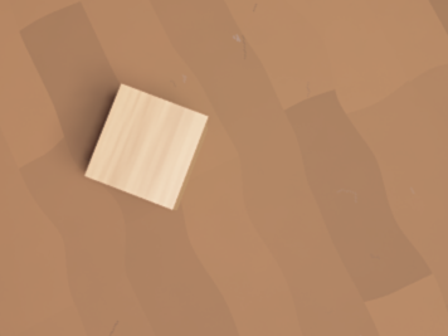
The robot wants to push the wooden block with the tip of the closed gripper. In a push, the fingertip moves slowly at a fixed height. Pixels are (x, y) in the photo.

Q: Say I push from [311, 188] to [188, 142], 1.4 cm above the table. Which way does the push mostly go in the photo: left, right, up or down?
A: left

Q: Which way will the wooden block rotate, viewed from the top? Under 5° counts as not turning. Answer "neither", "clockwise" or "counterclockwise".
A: counterclockwise
